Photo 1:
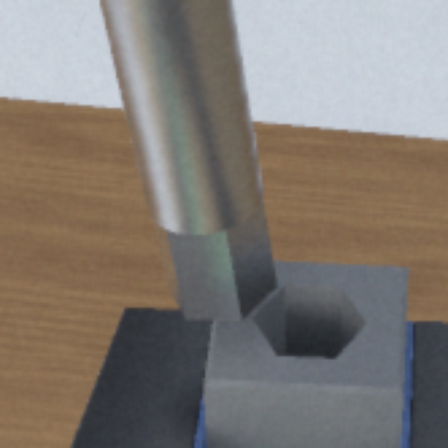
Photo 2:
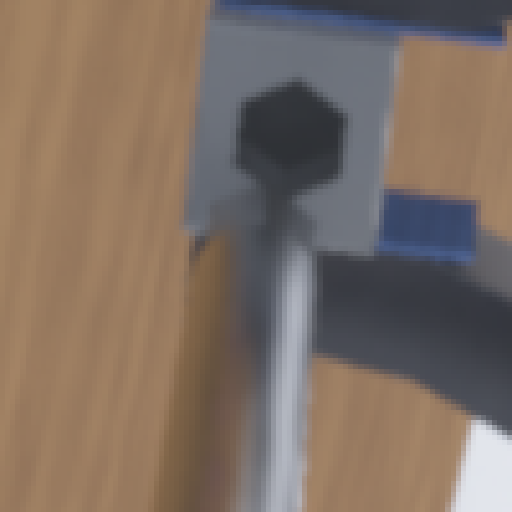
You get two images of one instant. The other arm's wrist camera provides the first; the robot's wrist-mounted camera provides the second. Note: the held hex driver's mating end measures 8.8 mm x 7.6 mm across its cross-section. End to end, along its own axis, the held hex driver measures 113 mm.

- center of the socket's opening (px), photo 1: [309, 321]
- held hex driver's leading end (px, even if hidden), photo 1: [222, 290]
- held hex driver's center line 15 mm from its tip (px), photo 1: [194, 143]
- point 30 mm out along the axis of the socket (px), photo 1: [309, 7]
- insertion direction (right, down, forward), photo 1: [-0.05, 0.70, 0.71]
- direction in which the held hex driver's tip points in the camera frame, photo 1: [0.05, 0.71, 0.71]
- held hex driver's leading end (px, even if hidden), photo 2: [259, 237]
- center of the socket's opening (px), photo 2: [290, 140]
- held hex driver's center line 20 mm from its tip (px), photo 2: [247, 338]
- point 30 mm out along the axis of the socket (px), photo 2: [282, 240]
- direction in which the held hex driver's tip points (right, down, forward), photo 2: [0.01, -0.48, 0.88]
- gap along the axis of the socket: 1.6 mm
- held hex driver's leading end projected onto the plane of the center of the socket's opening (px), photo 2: [259, 232]
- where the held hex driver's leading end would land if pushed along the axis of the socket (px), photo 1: [223, 304]
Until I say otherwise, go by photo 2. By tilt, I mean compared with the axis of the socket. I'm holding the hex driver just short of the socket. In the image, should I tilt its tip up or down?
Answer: Down
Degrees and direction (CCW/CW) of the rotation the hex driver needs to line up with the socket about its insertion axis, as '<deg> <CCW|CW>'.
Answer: 4 CCW
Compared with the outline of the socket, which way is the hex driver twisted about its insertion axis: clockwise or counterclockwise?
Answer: It's twisted clockwise.
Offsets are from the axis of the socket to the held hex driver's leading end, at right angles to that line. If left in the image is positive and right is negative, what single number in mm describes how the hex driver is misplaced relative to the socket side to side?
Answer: +2.3 mm
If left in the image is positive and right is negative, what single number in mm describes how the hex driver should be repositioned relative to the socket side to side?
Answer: -2.3 mm
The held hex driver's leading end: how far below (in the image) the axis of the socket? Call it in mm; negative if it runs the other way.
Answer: +6.7
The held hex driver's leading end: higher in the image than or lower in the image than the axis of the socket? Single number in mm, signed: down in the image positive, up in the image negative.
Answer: +6.7
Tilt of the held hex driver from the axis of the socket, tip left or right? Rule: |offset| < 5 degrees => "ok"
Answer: ok
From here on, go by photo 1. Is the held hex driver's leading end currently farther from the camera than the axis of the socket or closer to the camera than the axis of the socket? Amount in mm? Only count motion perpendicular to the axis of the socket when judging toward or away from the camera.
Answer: 2.1 mm farther
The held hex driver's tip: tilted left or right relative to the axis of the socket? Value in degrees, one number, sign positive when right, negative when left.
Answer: +6
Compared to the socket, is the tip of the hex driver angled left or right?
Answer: Right.
